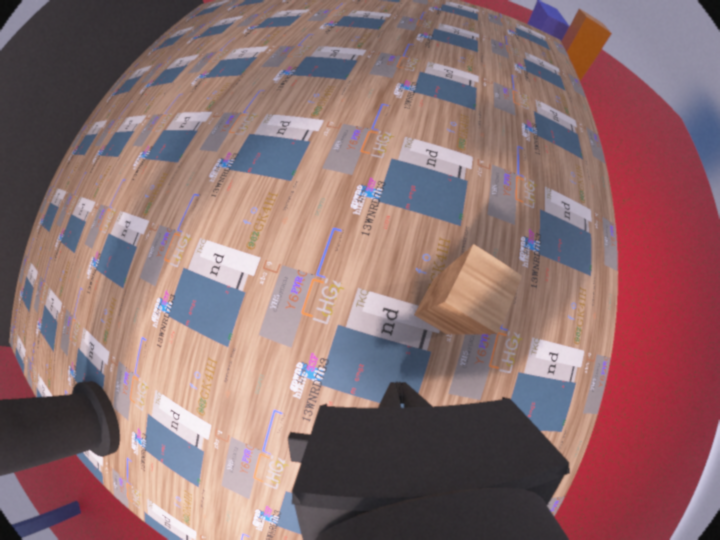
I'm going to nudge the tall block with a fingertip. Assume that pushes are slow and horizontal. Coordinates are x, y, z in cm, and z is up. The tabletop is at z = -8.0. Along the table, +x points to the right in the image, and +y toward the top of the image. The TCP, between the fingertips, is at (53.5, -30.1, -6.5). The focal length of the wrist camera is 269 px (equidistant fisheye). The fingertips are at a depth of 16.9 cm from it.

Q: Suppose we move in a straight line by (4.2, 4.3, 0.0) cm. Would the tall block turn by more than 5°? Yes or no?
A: Yes

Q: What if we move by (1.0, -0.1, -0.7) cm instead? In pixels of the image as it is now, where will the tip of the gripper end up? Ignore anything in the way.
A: (410, 384)

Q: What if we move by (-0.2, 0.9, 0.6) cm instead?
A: (396, 373)

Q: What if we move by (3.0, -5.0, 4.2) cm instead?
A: (454, 473)
